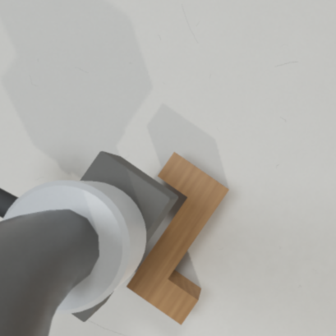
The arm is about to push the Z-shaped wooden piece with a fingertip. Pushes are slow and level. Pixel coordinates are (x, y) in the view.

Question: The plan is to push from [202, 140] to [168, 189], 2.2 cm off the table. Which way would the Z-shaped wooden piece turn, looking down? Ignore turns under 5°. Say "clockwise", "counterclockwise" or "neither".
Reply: counterclockwise

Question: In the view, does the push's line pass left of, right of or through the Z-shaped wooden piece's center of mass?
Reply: Left of it

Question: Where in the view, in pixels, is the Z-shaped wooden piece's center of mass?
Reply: [180, 235]

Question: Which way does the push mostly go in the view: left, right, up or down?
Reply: down
